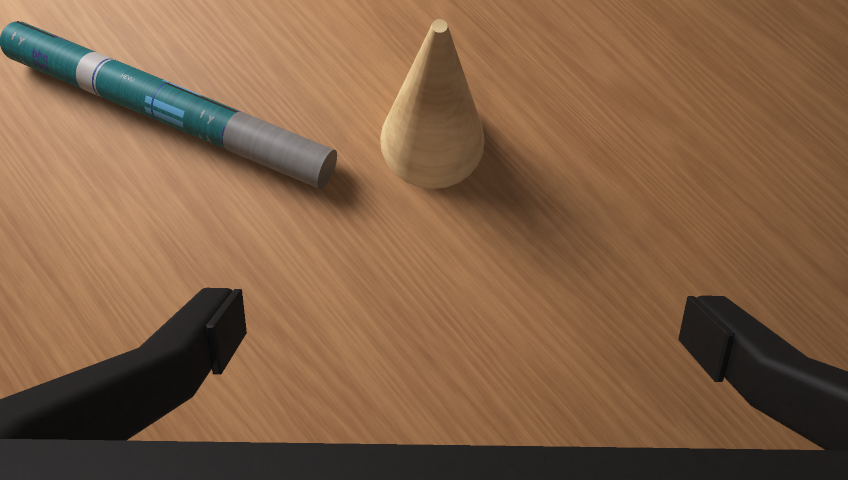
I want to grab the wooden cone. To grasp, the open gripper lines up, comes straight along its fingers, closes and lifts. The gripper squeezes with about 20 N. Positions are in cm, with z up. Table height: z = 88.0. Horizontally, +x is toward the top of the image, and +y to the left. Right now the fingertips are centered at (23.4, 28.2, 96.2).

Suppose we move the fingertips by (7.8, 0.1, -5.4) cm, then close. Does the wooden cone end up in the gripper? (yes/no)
yes

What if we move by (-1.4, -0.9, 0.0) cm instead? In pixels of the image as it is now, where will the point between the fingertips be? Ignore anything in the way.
(508, 379)
